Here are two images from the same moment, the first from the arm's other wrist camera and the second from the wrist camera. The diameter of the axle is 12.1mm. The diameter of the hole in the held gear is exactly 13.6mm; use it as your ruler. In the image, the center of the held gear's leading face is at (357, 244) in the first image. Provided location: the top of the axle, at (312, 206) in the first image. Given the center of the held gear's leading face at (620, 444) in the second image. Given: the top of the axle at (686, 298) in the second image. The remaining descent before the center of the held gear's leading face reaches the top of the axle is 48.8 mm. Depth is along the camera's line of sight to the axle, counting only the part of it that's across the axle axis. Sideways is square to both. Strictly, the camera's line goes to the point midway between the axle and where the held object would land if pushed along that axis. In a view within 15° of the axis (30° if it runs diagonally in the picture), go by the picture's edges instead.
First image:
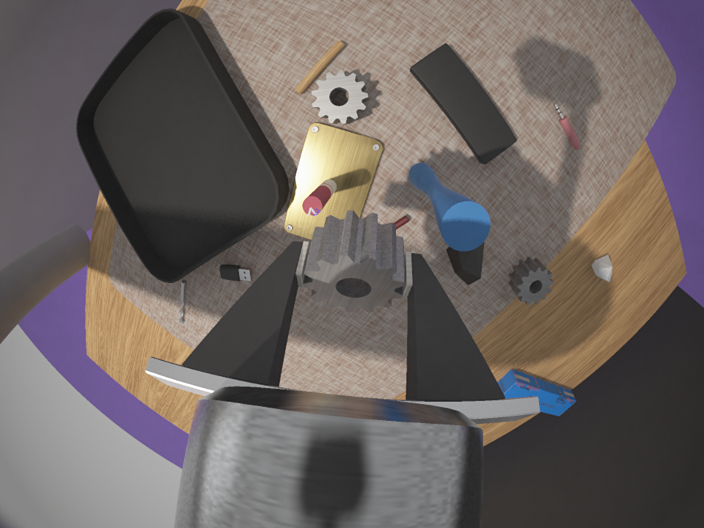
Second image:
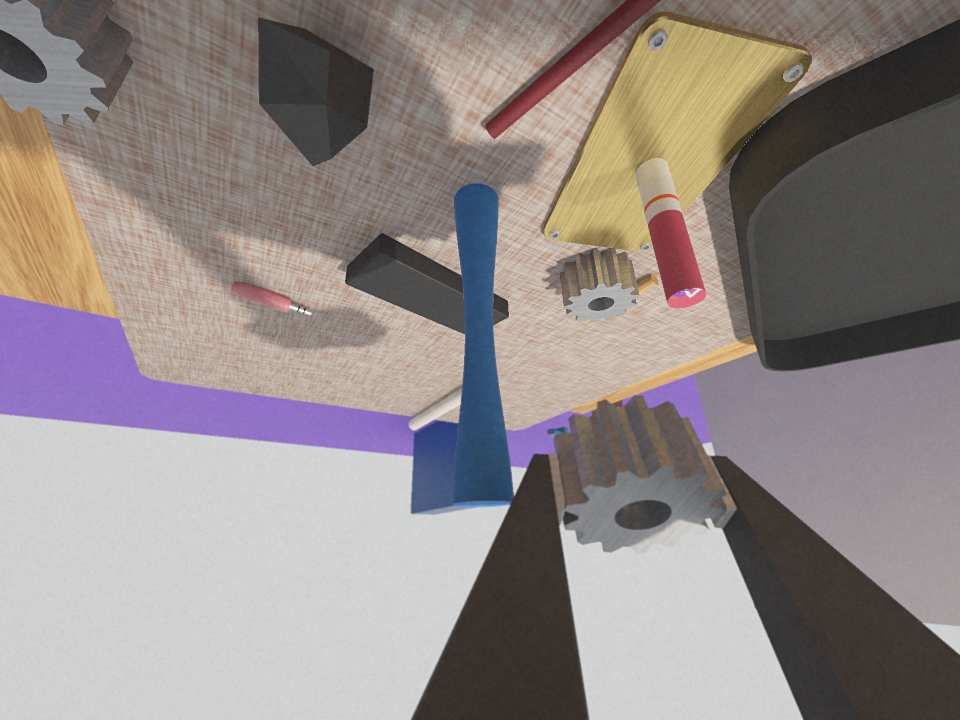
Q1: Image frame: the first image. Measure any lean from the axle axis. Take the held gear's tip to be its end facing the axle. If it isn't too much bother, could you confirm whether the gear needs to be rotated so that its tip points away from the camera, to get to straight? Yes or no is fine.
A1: Yes

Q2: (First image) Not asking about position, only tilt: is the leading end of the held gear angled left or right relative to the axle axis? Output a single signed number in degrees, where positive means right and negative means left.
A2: -11.4
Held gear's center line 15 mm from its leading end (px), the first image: (354, 273)
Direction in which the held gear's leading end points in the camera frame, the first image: [0.09, -0.79, 0.61]
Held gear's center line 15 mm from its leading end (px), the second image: (634, 490)
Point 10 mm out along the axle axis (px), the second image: (693, 324)
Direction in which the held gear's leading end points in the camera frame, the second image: [0.02, -0.63, 0.78]
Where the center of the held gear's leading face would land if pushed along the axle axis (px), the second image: (596, 299)
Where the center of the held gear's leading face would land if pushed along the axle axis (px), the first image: (363, 212)
